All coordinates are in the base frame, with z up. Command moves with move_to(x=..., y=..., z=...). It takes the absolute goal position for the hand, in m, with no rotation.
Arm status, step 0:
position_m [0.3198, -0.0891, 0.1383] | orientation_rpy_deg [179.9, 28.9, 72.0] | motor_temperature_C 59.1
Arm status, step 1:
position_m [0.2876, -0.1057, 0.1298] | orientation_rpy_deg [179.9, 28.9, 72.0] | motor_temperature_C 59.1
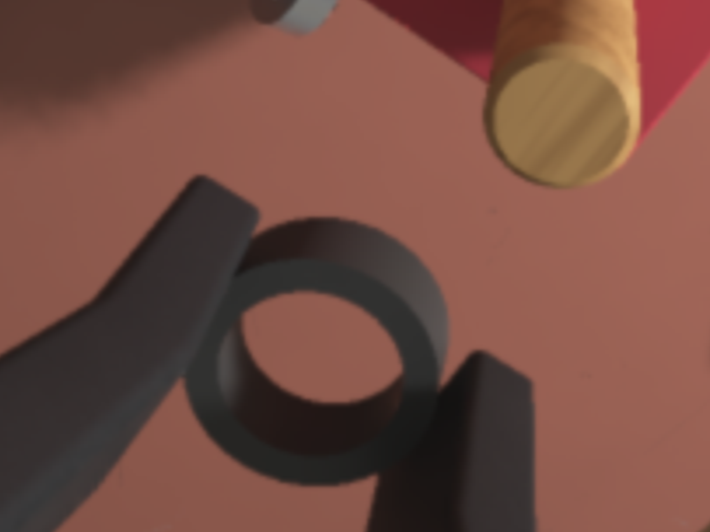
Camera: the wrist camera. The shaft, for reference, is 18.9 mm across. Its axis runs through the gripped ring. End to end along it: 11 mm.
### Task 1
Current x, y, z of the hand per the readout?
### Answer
[0.2876, -0.1057, 0.1298]
